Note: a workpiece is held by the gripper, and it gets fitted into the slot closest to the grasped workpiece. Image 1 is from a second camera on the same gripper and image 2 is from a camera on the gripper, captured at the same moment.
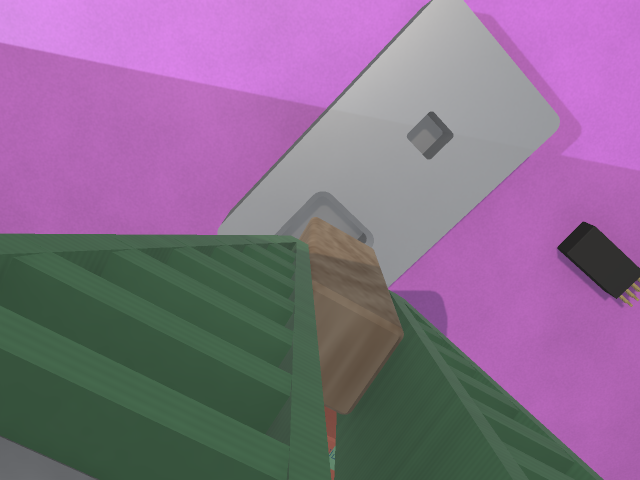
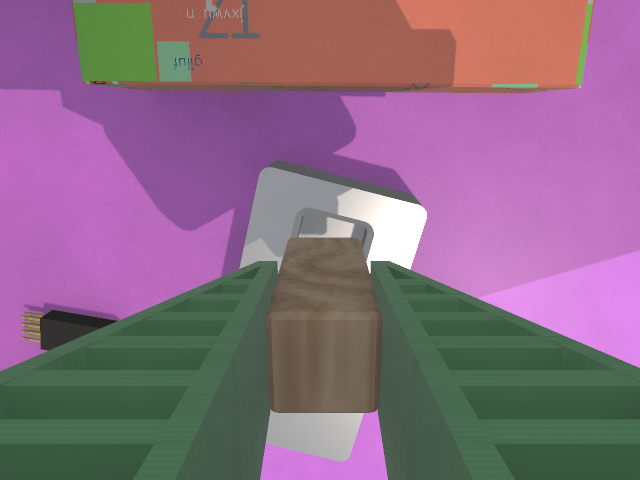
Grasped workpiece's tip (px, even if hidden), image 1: (326, 262)
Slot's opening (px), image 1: (323, 241)
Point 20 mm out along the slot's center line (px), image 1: (326, 268)
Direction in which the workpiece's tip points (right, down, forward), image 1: [0.00, -0.27, 0.96]
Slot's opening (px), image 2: (327, 252)
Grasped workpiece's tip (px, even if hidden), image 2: (324, 271)
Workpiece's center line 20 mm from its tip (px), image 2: (324, 306)
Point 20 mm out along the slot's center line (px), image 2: (324, 279)
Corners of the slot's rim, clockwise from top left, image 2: (303, 212), (369, 229), (351, 290), (288, 274)
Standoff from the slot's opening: 15.1 mm
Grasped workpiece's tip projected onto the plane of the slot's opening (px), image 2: (326, 251)
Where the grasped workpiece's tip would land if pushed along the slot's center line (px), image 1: (323, 242)

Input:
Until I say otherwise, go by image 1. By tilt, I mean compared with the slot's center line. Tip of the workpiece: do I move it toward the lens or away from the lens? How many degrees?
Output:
Toward the lens, 2°

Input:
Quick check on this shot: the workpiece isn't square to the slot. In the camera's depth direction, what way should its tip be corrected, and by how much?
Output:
Toward the camera, 2°

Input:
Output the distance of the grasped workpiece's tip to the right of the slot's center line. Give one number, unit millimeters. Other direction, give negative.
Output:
+0.2

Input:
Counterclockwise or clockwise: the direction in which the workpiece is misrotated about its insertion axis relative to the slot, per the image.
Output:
counterclockwise

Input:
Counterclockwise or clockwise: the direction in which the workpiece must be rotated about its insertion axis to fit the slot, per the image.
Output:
clockwise

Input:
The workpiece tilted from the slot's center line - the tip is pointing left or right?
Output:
Right

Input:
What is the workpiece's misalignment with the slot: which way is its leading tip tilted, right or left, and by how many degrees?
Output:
Right, 2 degrees
